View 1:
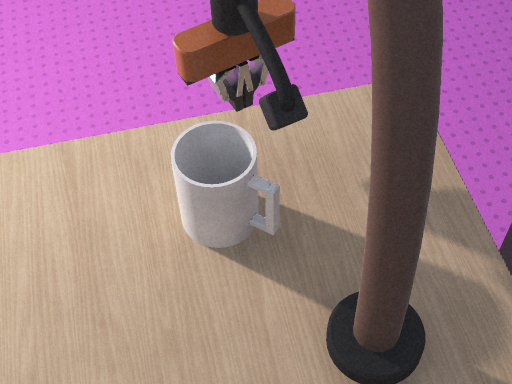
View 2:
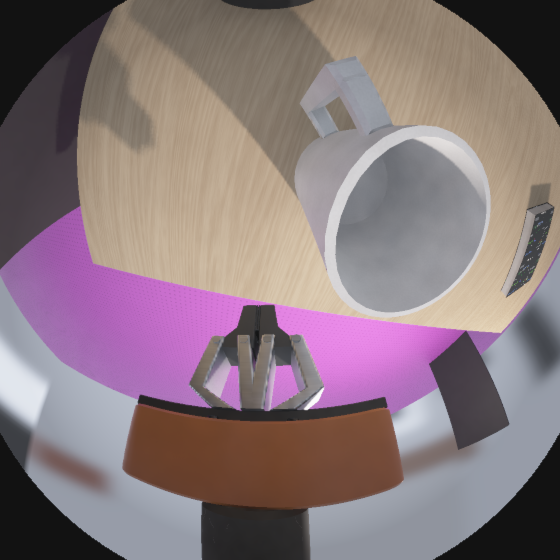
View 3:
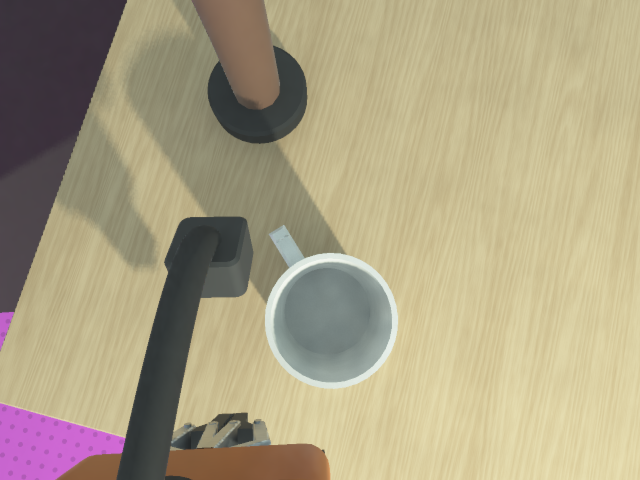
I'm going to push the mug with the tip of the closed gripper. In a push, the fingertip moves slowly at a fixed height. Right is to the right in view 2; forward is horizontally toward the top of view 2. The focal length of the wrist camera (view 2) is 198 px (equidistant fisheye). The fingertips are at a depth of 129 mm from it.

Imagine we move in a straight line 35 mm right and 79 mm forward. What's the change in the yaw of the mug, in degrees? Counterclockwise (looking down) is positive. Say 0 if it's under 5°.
-16
